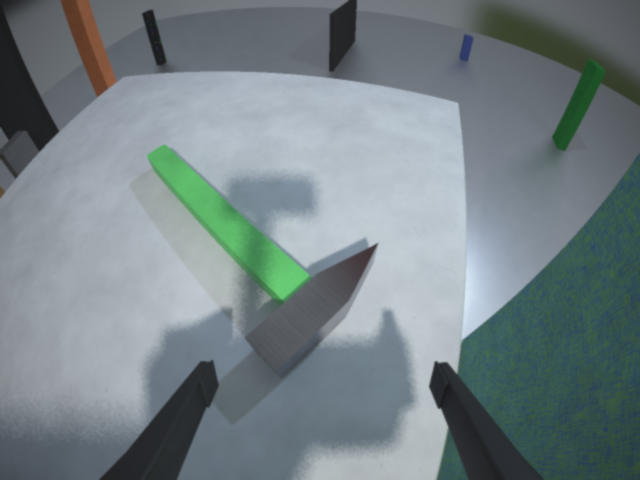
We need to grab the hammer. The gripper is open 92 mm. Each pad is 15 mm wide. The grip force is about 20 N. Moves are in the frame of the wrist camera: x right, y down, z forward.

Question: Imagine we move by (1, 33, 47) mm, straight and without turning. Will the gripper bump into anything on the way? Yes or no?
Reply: Yes

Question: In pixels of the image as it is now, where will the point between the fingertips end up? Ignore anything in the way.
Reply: (323, 394)

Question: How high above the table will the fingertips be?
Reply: -1 mm

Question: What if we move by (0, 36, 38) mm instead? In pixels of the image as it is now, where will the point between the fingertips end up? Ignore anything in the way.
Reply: (322, 406)

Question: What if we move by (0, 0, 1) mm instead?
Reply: (323, 377)
